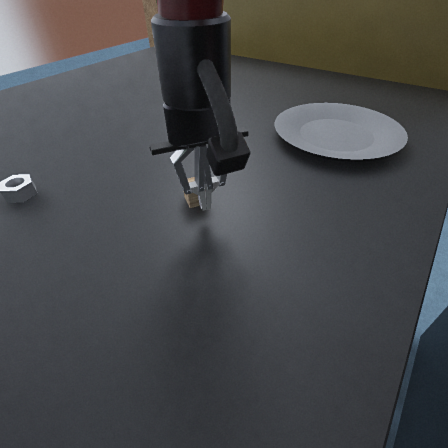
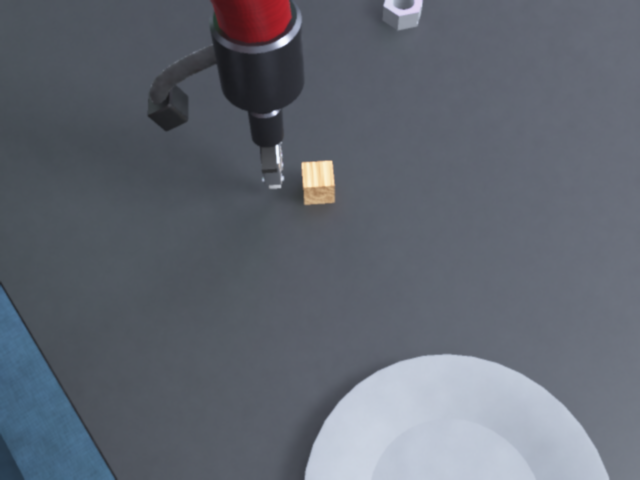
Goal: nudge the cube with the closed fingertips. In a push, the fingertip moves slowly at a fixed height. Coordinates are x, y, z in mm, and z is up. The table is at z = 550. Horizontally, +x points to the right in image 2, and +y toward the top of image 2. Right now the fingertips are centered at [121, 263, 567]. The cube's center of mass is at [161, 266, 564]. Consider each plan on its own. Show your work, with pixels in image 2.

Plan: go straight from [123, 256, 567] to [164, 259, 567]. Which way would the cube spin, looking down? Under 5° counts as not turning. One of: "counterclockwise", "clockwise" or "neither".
Center of mass: [318, 182]
Path: [276, 190] to [321, 187]
Looking along the push, its line passes 7 mm right of the center of mass.
Pushing on the right turns it counterclockwise.
Answer: counterclockwise

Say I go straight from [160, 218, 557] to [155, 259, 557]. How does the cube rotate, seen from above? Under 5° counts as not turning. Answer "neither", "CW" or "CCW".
Center of mass: [318, 182]
Path: [317, 230] to [311, 193]
Looking along the push, its line passes 7 mm left of the center of mass.
Pushing on the left turns it clockwise.
Answer: CW

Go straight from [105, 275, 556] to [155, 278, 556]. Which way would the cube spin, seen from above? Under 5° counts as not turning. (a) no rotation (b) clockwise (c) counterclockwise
Center of mass: [318, 182]
Path: [258, 180] to [312, 176]
Looking along the push, its line passes 13 mm left of the center of mass.
Pushing on the left turns it clockwise.
Answer: b
